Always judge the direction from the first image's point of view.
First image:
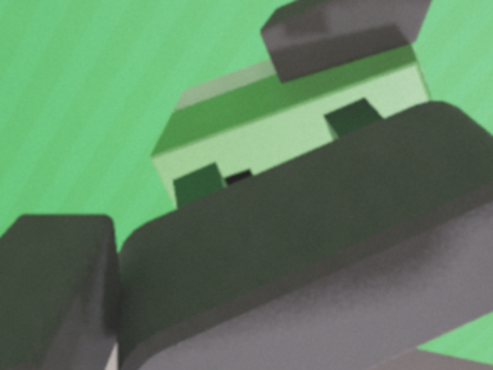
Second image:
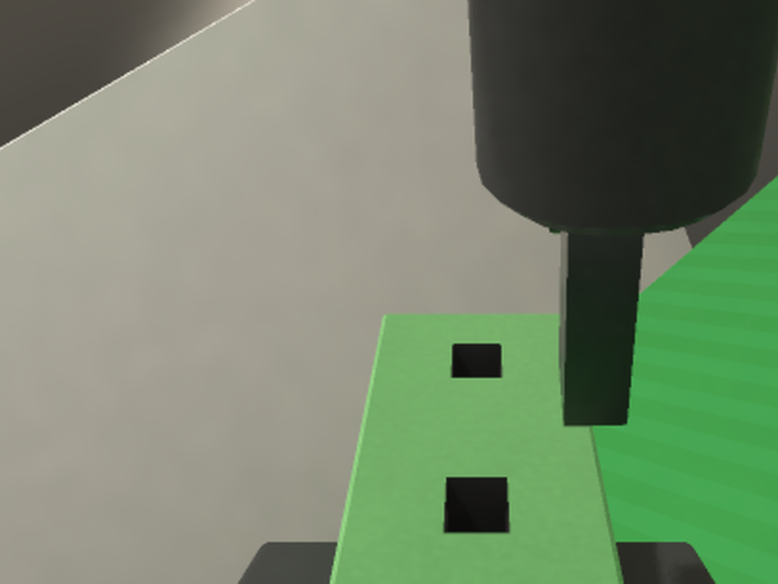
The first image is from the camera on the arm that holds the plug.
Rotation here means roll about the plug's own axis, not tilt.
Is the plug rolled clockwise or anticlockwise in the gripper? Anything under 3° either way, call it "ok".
Anticlockwise
